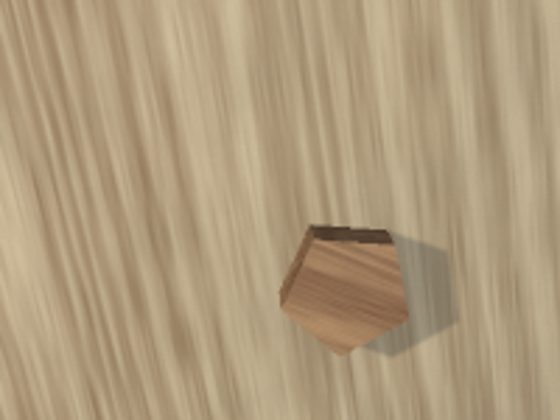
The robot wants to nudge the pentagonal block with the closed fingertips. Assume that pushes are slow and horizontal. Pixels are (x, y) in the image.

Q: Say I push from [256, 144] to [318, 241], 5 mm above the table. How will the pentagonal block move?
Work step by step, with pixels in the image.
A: In the image, it goes mostly down.
The center of mass is at [345, 286]. Projected to the push's height, it's at [343, 281].
The push's line passes through the center of mass.
Pushing down, through the center of mass, slides it with almost no turn.
Answer: It slides along with almost no turn.
